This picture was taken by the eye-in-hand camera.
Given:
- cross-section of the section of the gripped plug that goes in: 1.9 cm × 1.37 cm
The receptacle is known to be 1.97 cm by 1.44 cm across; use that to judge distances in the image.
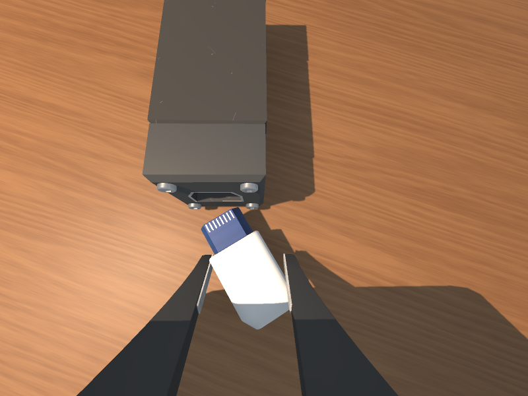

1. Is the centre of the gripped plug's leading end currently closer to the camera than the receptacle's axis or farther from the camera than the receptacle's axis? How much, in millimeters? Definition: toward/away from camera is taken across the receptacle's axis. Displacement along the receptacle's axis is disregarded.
farther, 9.8 mm

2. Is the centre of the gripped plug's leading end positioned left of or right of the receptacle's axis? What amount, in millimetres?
right, 2.1 mm
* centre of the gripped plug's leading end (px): [220, 217]
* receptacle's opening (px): [216, 197]
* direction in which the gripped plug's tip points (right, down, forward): [-0.51, -0.85, 0.13]
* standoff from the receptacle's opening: 7.1 mm
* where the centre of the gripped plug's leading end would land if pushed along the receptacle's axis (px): [220, 202]
